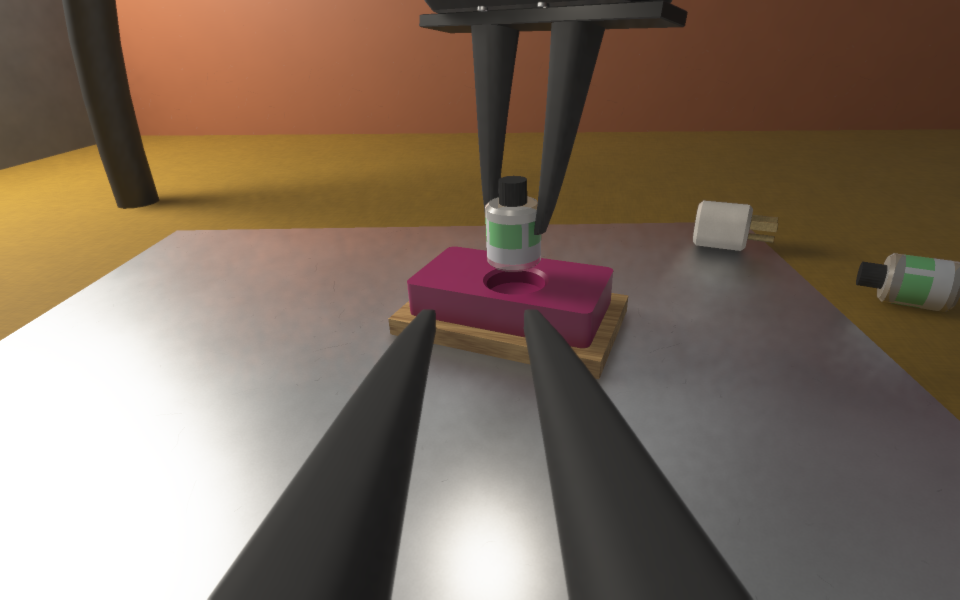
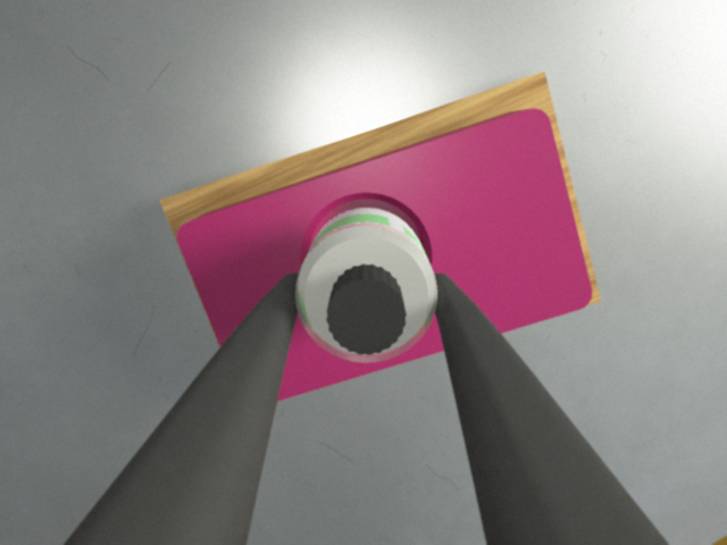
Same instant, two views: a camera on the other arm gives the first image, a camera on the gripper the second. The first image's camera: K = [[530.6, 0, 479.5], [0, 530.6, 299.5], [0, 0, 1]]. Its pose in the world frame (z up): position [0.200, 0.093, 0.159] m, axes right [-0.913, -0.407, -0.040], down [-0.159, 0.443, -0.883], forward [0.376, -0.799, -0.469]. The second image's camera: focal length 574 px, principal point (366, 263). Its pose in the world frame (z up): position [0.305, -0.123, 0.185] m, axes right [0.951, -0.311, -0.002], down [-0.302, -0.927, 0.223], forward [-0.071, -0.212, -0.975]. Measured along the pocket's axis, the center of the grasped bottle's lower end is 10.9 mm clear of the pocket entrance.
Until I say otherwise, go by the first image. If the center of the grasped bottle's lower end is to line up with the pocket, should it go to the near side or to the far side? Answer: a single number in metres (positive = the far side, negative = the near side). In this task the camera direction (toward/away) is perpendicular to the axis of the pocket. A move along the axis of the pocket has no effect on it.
0.0010
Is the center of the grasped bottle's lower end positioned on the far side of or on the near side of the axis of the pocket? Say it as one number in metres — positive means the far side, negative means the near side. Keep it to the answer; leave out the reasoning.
-0.0010
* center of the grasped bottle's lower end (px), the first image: (514, 262)
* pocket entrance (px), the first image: (515, 279)
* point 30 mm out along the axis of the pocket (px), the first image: (515, 228)
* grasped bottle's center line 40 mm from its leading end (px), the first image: (512, 189)
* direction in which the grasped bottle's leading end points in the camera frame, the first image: [0.05, 0.88, 0.47]
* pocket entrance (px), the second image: (366, 258)
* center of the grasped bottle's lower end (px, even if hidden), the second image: (366, 262)
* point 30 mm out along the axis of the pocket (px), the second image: (366, 287)
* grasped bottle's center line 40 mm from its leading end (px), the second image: (366, 308)
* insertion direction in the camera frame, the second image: [0.00, -0.22, 0.97]
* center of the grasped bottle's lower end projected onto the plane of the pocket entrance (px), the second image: (366, 253)
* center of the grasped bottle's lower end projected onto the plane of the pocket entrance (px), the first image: (514, 280)
